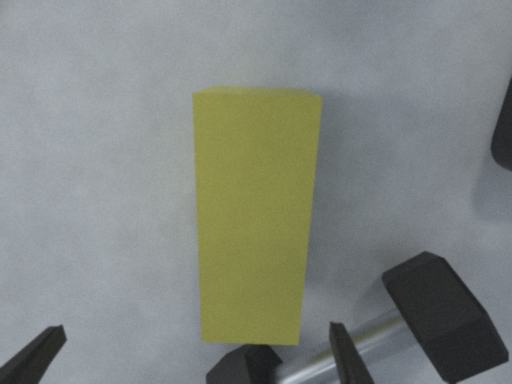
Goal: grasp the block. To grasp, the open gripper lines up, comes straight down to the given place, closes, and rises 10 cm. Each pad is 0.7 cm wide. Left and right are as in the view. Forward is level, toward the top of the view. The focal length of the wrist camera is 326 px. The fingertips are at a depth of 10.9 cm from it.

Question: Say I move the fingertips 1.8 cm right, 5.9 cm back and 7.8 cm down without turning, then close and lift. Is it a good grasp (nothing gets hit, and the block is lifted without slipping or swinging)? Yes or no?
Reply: No

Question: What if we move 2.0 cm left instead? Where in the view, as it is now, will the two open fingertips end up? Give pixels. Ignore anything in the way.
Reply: (8, 331) and (269, 328)

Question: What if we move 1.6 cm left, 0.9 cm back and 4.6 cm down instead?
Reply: (90, 274) and (275, 271)

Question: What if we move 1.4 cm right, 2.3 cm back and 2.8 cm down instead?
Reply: (143, 326) and (344, 323)

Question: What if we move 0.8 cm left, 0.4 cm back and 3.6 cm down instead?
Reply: (95, 276) and (294, 273)

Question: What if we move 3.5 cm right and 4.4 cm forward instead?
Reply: (155, 213) and (466, 207)
